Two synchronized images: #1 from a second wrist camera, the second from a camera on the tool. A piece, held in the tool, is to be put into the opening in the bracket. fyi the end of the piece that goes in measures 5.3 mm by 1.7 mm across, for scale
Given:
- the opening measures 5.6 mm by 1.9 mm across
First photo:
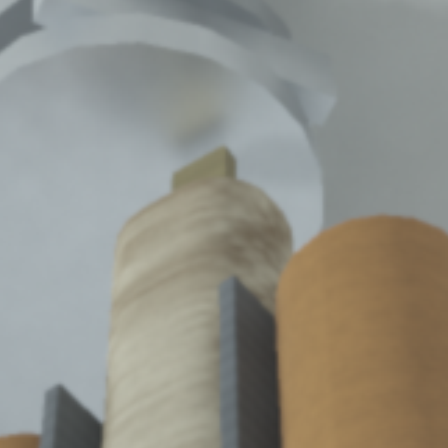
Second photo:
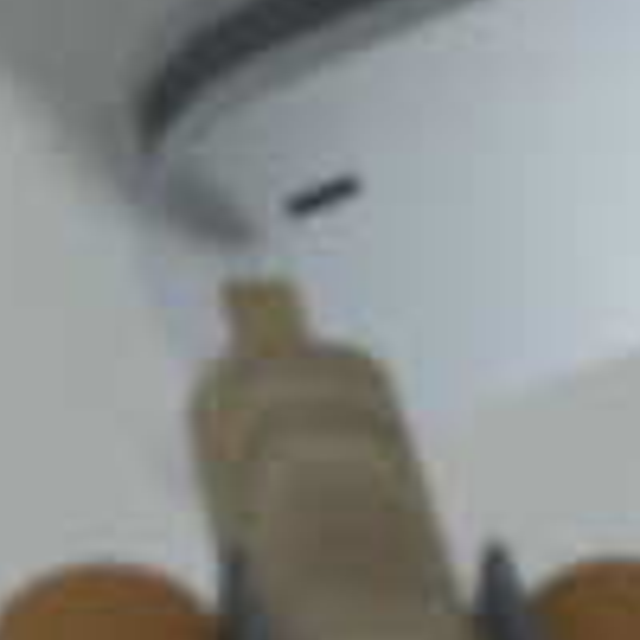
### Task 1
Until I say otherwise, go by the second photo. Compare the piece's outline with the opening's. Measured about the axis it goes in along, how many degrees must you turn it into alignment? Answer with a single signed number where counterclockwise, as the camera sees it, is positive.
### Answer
+33 degrees
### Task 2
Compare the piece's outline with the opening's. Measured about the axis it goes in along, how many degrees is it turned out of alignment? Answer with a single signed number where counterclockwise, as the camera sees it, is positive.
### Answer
-33 degrees
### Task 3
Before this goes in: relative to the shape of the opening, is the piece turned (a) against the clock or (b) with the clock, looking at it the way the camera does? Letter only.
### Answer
b
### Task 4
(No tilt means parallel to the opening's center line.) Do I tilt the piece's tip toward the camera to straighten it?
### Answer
No.
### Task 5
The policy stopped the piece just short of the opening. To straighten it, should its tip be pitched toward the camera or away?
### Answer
Its tip should be pitched away from the camera.
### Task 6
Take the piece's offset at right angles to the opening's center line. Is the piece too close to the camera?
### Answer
No.
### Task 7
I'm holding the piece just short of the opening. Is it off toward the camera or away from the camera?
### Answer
It's off away from the camera.
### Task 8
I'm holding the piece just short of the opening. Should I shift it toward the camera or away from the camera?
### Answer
I should shift it toward the camera.
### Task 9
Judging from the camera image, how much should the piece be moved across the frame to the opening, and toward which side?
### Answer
6.4 mm toward the right
